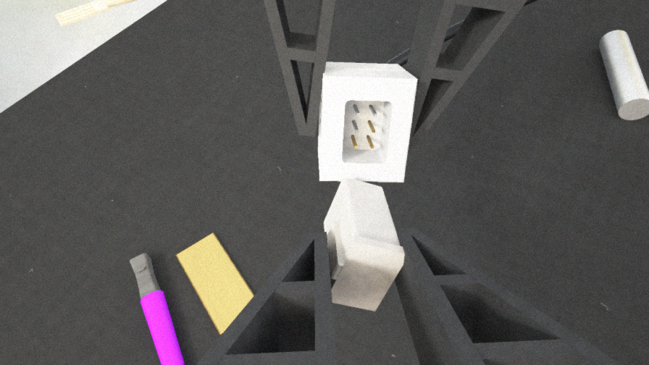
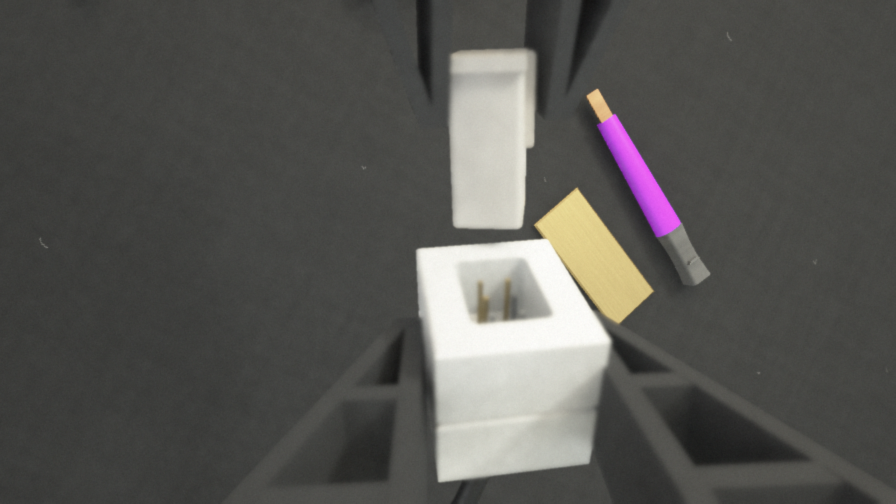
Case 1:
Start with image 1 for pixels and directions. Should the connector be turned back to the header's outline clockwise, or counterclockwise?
counterclockwise

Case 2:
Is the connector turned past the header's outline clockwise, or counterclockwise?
clockwise

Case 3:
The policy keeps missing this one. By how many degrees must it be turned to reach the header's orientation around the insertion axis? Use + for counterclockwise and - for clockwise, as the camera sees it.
17°

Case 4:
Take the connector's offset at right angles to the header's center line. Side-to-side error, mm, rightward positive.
-8.4 mm

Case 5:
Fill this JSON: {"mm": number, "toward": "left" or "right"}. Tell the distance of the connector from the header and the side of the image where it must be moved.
{"mm": 8.4, "toward": "right"}

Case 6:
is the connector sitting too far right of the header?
no

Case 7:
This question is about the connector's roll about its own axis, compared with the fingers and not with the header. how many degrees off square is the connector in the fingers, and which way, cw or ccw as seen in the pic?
21° cw

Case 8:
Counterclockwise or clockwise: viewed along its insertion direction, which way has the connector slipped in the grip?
It has slipped clockwise in the grip.

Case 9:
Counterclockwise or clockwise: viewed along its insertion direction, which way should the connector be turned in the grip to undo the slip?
It should be turned counterclockwise in the grip.

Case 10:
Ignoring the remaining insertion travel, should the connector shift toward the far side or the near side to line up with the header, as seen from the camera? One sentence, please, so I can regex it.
It should shift toward the near side.

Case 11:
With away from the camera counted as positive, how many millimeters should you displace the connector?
-17.0 mm

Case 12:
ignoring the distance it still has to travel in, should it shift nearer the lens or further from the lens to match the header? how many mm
nearer the lens, 17.0 mm

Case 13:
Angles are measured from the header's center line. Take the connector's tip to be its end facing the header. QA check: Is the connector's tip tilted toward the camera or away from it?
The tip is tilted 7° toward the camera.

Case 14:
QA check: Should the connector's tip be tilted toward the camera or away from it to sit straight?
The tip should be tilted 7° away from the camera.
